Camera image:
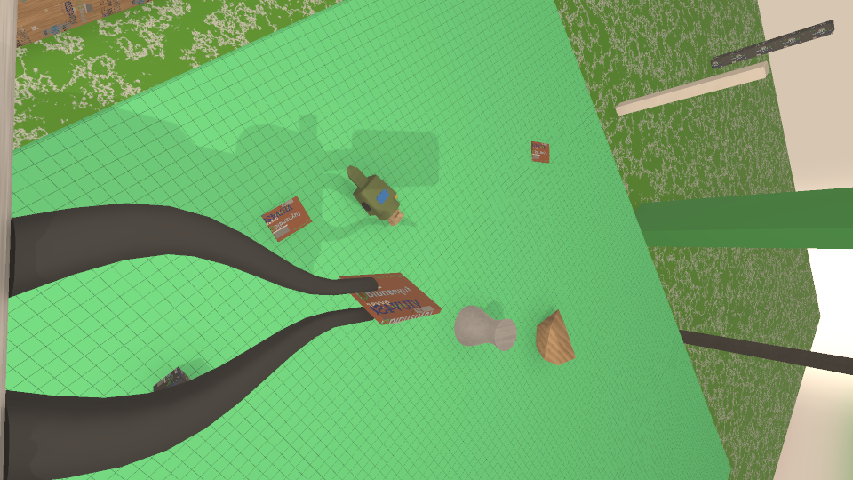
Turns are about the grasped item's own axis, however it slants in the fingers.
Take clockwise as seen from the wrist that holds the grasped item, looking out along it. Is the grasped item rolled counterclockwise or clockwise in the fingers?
clockwise
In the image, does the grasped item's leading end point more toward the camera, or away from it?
away
